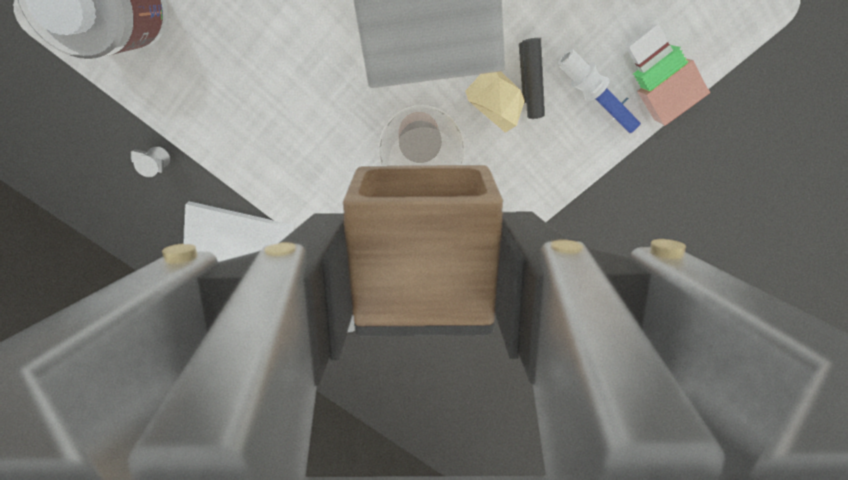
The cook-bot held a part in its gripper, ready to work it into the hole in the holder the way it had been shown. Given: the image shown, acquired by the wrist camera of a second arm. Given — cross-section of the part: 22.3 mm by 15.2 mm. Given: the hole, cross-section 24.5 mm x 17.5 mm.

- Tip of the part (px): [437, 74]
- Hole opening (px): [422, 181]
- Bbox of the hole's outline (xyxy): [356, 167, 489, 197]
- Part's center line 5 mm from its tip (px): [434, 42]
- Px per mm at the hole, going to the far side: 1.6
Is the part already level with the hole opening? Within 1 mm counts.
No
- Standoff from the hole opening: 20.8 mm
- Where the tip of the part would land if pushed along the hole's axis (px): [436, 188]
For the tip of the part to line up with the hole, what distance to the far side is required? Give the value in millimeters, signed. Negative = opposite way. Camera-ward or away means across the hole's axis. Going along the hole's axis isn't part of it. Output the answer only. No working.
4.1
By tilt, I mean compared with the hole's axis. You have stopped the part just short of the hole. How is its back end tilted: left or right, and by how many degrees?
Left, 7°
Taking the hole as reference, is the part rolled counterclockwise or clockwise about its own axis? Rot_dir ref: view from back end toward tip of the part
Clockwise
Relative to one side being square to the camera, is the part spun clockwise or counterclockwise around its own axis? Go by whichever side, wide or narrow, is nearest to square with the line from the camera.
Clockwise
